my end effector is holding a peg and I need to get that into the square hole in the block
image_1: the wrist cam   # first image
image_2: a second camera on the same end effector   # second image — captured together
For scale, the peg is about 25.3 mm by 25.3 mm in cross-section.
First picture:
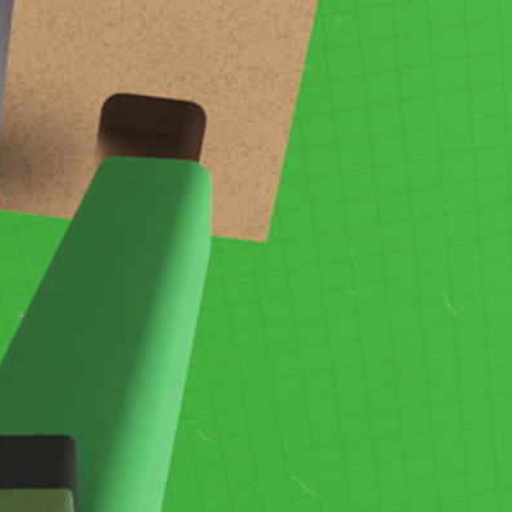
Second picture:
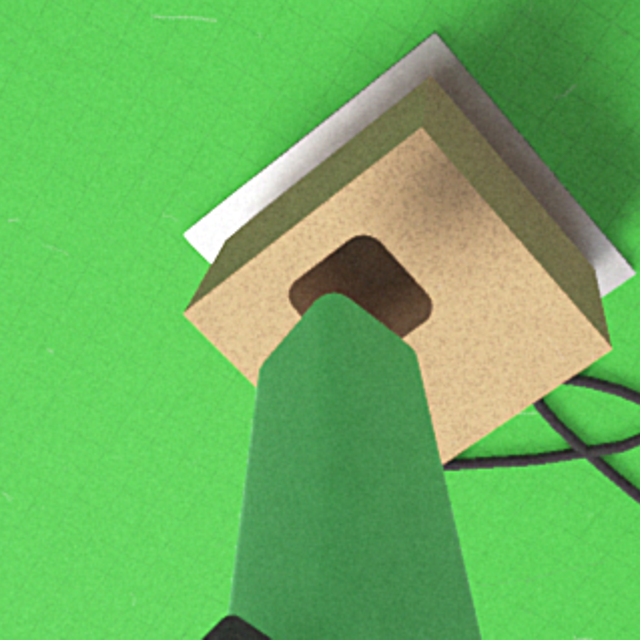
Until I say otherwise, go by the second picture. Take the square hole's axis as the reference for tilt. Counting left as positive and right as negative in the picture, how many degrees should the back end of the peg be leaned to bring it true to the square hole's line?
7°
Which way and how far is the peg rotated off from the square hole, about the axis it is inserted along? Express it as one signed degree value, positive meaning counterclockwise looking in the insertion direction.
+9°
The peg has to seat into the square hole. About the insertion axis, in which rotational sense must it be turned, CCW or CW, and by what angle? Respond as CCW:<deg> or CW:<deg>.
CW:9
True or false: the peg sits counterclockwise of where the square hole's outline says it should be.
True.
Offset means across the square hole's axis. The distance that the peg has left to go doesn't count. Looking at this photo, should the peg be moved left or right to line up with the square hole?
It should be moved right.
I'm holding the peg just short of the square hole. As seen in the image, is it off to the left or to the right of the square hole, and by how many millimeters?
To the left, 1 mm
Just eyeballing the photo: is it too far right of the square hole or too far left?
It's too far left.
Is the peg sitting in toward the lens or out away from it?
in
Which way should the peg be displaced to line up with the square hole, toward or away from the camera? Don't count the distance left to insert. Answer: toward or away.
away
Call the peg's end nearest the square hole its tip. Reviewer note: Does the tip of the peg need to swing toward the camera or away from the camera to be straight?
The tip needs to swing 9° toward the camera.
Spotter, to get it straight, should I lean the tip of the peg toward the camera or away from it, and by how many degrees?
Toward the camera, 9°
